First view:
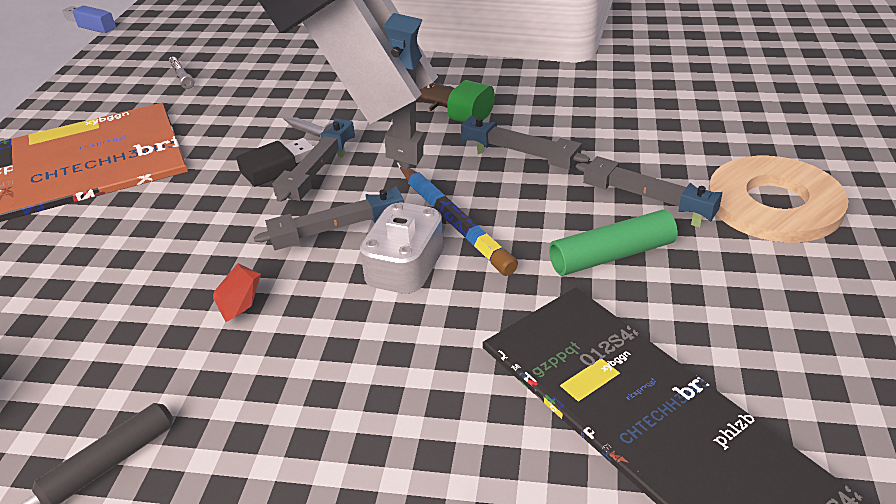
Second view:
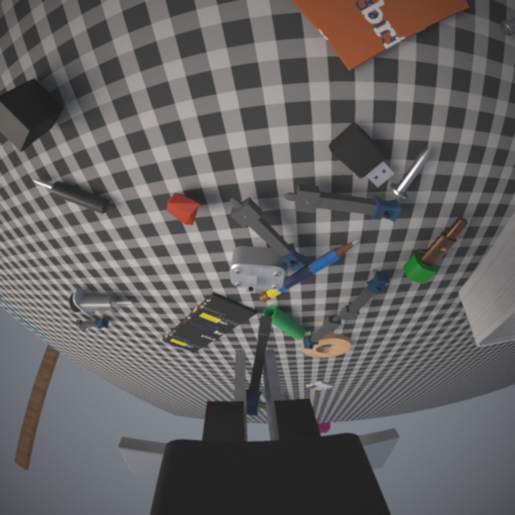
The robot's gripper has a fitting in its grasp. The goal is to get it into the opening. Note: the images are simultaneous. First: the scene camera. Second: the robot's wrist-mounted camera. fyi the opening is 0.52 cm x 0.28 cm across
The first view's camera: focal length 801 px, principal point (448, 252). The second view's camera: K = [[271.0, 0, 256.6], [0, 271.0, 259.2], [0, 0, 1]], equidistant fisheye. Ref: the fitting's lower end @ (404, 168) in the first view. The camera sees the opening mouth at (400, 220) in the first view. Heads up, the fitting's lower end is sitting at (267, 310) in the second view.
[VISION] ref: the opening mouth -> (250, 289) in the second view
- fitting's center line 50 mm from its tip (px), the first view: (403, 54)
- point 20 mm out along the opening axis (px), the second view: (248, 316)
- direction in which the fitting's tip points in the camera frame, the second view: [0.17, -0.81, 0.56]
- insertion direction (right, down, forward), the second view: [0.06, -0.75, 0.66]
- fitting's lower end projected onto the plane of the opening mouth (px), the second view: (268, 289)
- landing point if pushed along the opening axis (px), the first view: (408, 203)
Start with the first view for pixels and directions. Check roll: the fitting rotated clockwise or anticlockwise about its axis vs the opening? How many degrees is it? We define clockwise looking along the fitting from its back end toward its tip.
Hard to tell from this view: somewhere between 9 deg clockwise and 23 deg anticlockwise. I'd look again from closer, or from another side.
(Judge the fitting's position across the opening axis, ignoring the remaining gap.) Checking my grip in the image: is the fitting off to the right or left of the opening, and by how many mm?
Right, 3.9 mm
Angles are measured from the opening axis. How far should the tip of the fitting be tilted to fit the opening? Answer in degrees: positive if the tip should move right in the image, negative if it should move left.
+4°
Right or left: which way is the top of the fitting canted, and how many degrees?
Right, 4 degrees
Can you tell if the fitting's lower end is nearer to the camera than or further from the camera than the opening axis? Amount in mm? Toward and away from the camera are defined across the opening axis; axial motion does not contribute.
further, 10.6 mm
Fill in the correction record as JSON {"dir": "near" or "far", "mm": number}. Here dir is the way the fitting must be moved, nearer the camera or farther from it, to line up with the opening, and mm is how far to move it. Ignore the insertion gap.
{"dir": "near", "mm": 10.6}
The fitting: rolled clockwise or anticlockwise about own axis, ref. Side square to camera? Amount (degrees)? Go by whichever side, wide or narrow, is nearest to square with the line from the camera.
Unclear from this view: somewhere between 28 deg clockwise and 4 deg anticlockwise. A closer look or another angle would help.
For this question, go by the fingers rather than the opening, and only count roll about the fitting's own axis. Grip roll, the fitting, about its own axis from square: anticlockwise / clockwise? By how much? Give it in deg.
Can't tell exactly from this view: somewhere between 9 deg clockwise and 23 deg anticlockwise. A closer look or another angle would help.
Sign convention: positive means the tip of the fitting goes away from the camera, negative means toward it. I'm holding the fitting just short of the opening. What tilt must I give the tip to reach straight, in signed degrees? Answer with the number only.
-9
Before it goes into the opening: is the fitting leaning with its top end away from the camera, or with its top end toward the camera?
toward
